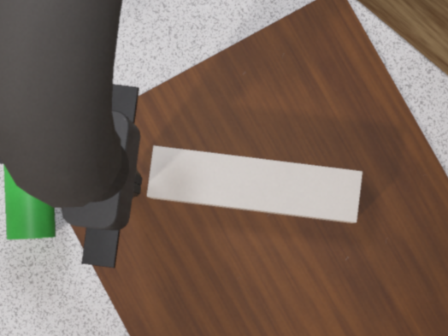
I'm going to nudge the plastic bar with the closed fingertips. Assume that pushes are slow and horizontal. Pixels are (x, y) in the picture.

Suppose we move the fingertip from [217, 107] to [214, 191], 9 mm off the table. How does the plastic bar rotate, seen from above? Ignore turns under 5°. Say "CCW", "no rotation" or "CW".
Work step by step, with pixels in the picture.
In the picture, it goes mostly down.
The center of mass is at [254, 185].
The push's line passes left of the center of mass.
Pushing down, left of the center of mass, turns it counterclockwise.
Answer: CCW
